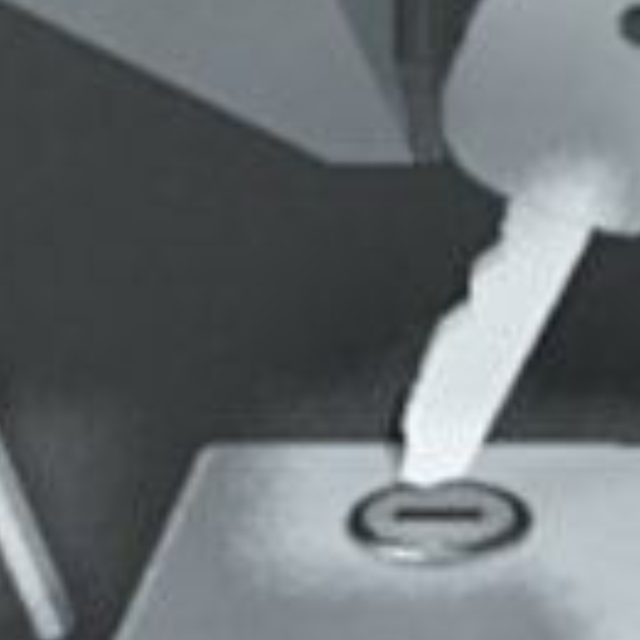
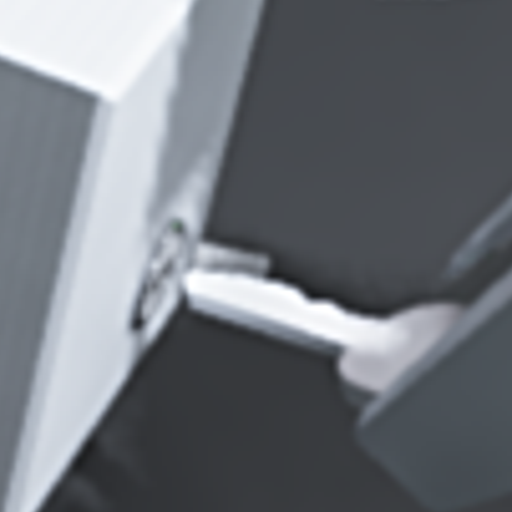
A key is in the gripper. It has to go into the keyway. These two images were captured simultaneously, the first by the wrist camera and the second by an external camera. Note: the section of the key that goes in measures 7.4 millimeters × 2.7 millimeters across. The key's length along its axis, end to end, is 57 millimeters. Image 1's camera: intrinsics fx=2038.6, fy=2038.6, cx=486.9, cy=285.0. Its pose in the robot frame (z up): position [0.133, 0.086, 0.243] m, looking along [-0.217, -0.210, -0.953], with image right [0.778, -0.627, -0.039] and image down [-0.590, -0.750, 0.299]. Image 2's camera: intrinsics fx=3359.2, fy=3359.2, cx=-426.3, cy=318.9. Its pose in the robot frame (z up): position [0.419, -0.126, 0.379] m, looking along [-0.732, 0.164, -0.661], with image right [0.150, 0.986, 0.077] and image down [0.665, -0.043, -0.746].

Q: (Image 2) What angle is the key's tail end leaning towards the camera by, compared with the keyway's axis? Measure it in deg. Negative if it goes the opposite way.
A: 31

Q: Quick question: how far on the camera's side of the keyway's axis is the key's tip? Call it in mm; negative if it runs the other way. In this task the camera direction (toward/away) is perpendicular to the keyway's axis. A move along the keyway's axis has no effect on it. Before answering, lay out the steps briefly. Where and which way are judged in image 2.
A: Image 2: leading end at (192, 281), keyway at (161, 276)
Image 1: leading end at (414, 471), keyway at (439, 514)
Let g be the gap along the axis, d the offset away from image 2's camera, and s the offset downward in image 2
s ≈ -1.0 mm
In image 2 it looks 4.3 mm out along the axis: 0.98 g + 0.18 d = 4.3
In image 1 it looks -2.1 mm across the axis (right is positive): -0.72 d + 0.69 s = -2.1
Solving: g = 4.0 mm, d = 2.0 mm
So: -2.0

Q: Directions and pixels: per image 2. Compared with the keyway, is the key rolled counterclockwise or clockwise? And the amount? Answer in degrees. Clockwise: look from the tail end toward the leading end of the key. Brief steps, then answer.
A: Across its leading end, its midline runs from (190, 273) to (193, 289)
Matched to the keyway, that would run from (190, 272) to (193, 289)
So it's rolled about 1° counterclockwise
So: Counterclockwise, 1°

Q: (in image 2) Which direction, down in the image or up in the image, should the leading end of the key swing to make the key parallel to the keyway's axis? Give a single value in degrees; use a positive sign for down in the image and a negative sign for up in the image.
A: -3

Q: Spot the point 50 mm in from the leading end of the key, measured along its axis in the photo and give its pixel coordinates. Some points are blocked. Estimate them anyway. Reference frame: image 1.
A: (630, 40)

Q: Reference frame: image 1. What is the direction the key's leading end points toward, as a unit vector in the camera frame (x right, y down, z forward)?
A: [-0.35, 0.70, 0.62]

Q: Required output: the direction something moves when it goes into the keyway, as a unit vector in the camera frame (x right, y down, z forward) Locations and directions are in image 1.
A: [0.01, 0.95, 0.30]

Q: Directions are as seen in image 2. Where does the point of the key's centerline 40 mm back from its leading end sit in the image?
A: (409, 354)

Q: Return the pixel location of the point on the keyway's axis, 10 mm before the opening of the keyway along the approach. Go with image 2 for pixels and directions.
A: (226, 302)

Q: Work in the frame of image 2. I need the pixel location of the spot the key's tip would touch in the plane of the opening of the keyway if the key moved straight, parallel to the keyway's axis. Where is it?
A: (166, 270)

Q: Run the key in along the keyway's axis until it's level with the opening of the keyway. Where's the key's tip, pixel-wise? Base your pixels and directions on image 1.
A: (415, 511)

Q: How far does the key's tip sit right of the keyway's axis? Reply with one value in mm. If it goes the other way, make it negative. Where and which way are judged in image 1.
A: -2.1

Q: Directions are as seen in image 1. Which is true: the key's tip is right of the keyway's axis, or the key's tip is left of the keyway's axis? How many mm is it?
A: Left, 2.1 mm

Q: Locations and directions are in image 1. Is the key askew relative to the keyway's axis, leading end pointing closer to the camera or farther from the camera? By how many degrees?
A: Farther, 25°
